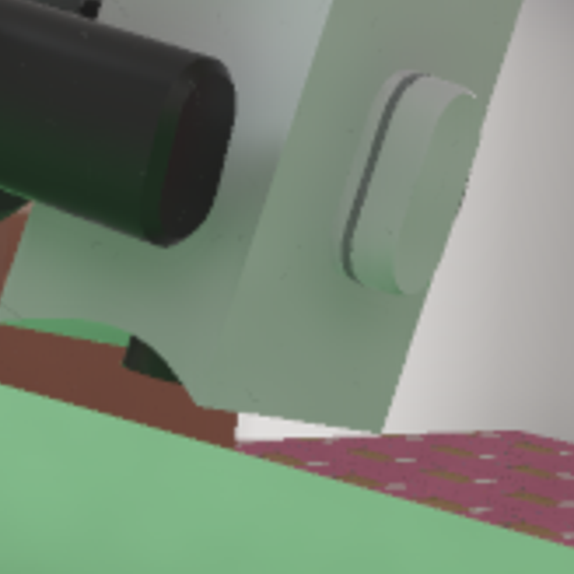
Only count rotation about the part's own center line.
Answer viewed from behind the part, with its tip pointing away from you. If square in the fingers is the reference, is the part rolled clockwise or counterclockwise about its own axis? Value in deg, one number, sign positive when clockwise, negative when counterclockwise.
-9
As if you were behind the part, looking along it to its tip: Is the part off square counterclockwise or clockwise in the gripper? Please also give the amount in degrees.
Counterclockwise, 9°
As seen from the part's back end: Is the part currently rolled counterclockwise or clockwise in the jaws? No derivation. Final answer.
Counterclockwise
